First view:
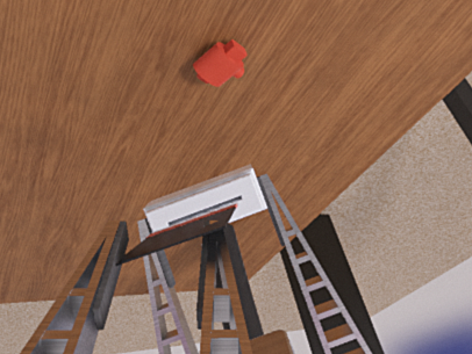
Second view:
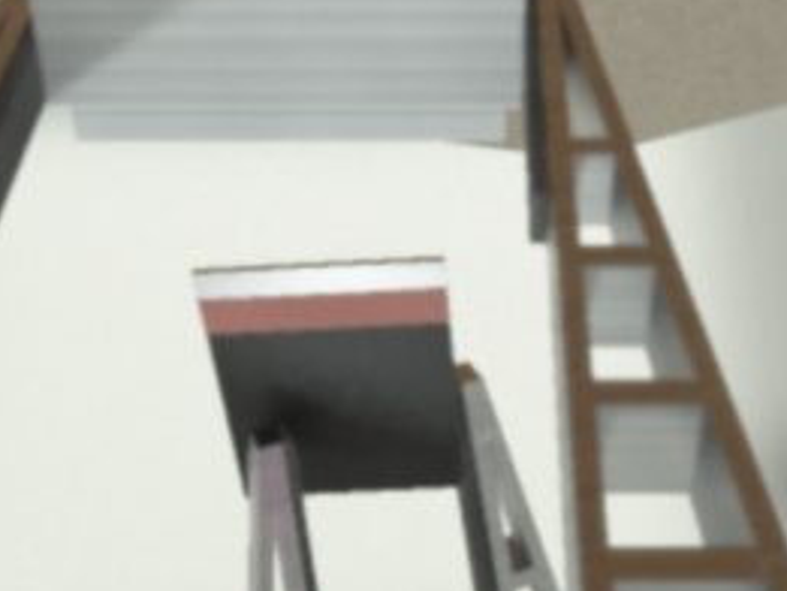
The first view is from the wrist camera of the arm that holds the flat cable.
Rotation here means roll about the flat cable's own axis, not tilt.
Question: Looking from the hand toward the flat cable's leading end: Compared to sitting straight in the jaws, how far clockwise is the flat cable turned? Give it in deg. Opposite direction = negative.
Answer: -20

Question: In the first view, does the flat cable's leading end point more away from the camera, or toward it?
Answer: Away
